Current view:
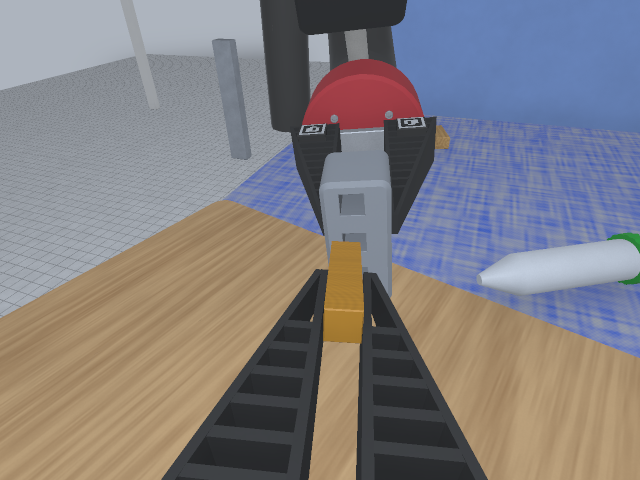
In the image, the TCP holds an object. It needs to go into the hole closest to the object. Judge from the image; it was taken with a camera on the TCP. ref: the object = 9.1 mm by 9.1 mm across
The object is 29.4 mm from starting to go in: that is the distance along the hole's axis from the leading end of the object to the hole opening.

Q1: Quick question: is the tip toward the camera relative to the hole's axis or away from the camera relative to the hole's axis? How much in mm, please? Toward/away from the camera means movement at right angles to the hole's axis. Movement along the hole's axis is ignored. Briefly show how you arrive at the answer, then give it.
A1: Tip at [345, 254], hole at [351, 205]
Gap along the axis ≈ 29.4 mm
Pushed straight in, it lands at [349, 204]
Its miss has a component of 0.3 px toward the camera
Scale that way ≈ 2.22 px/mm
Offset = 0.3 / 2.22 = 0.1 mm
=> toward, 0.1 mm
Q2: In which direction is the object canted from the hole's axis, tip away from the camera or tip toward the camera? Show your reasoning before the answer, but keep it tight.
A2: If it were straight, the object would be seen about 40° from end-on
It's seen about 25° from end-on
Its tail end leans 40 - 25 = 15° toward the camera, so its tip points away from the camera
=> away
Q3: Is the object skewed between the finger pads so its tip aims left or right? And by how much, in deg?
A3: left, 1°
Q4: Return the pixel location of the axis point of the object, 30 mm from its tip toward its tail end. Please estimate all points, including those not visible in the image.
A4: [343, 305]
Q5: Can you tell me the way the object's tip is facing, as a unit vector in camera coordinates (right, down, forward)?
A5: [0.07, -0.37, 0.93]
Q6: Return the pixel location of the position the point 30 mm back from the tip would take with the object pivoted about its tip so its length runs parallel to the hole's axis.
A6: [339, 328]
